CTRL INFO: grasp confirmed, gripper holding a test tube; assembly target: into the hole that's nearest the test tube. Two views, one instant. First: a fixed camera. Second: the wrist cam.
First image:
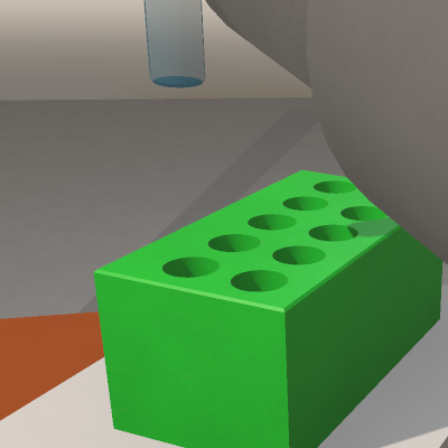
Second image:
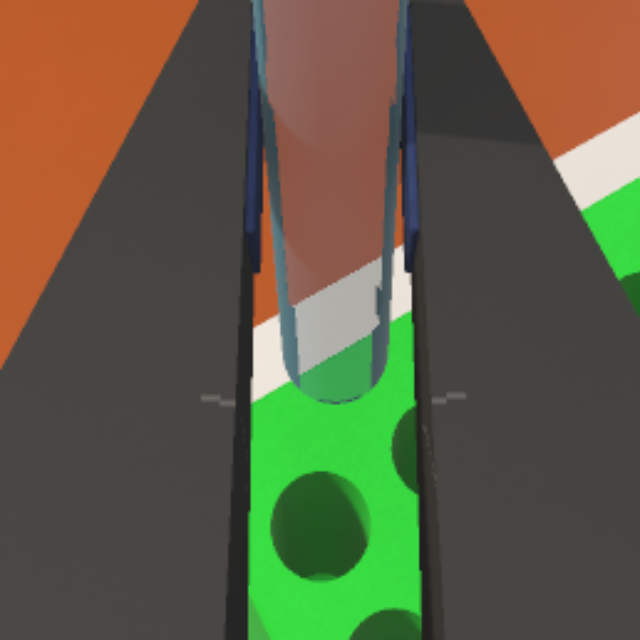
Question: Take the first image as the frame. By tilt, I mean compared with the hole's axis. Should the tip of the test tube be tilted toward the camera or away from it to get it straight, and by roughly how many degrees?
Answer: Toward the camera, 2.7°

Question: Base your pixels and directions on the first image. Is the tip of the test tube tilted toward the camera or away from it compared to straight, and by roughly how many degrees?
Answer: Away from the camera, 2.7°

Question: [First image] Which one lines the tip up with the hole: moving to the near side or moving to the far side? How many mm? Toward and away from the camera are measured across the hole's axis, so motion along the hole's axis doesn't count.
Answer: near side, 4.4 mm

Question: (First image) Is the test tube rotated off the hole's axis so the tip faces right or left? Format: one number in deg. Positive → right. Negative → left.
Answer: -0.9
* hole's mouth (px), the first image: [191, 266]
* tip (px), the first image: [178, 81]
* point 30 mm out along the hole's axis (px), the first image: [181, 150]
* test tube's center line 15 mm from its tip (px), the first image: [173, 16]
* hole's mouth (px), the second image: [320, 525]
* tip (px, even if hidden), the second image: [335, 351]
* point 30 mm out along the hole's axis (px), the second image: [318, 438]
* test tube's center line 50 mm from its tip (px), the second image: [332, 137]
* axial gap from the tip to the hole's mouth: 45.4 mm
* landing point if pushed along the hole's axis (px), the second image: [335, 494]
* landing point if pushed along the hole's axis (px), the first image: [192, 260]

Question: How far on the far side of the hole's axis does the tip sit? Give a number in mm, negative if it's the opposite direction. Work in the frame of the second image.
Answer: 3.9

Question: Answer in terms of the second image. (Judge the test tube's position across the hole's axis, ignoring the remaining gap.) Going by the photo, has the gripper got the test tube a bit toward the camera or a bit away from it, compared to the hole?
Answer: A bit away from the camera, 3.9 mm.
